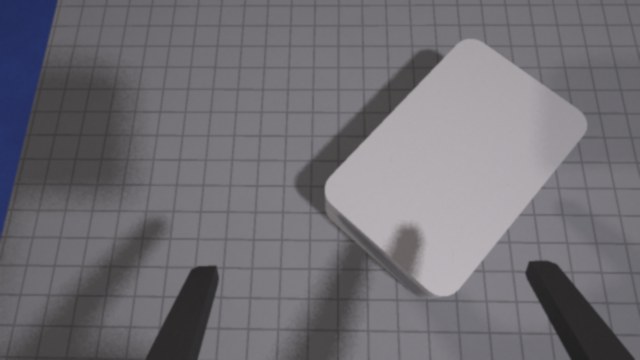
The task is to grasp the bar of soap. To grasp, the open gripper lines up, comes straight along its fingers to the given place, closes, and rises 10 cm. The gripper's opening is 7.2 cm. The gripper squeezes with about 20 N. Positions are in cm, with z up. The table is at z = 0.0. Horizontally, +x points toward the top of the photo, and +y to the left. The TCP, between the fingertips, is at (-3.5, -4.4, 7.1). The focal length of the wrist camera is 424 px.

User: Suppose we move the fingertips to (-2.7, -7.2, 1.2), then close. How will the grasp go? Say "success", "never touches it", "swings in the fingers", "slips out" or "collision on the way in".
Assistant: slips out
